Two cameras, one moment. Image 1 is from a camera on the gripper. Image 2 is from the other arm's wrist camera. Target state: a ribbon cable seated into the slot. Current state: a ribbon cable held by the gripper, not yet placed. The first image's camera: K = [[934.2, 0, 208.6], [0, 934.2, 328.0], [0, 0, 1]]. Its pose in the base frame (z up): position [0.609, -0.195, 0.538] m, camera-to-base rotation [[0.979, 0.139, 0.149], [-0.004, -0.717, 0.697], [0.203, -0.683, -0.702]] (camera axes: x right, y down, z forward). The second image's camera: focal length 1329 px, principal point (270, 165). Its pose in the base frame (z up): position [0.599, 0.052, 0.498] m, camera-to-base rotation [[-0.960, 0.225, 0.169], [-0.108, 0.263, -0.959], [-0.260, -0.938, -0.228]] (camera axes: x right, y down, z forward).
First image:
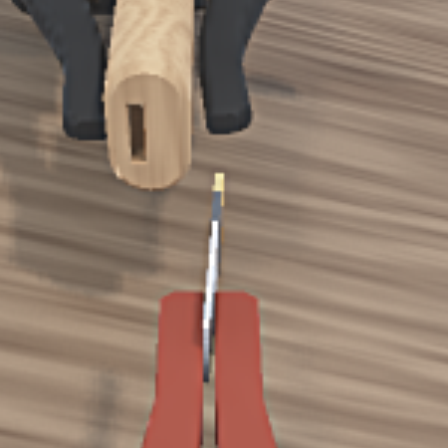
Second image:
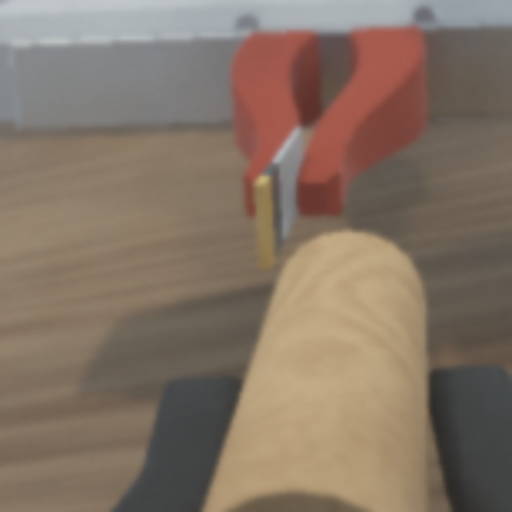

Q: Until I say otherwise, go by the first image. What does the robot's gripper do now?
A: Swing the ribbon cable's tail end 4° right, pivoting on its tip. Move the ribbon cable 1.29 cm left and 0.64 cm farther from the camera. Then slide it straight in.
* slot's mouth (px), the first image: (136, 134)
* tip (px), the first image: (219, 201)
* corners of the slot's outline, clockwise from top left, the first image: (127, 104), (142, 104), (145, 162), (131, 162)
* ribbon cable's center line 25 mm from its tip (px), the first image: (208, 330)
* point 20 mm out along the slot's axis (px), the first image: (129, 213)
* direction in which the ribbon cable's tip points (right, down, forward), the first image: [0.06, -0.73, 0.68]
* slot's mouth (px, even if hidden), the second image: (372, 354)
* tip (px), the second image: (261, 227)
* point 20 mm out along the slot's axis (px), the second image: (379, 284)
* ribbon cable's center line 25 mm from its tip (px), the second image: (295, 172)
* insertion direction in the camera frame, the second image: [-0.11, 0.25, -0.96]
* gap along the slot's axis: 2.42 cm
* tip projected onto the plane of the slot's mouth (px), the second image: (231, 301)
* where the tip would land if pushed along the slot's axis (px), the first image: (218, 105)
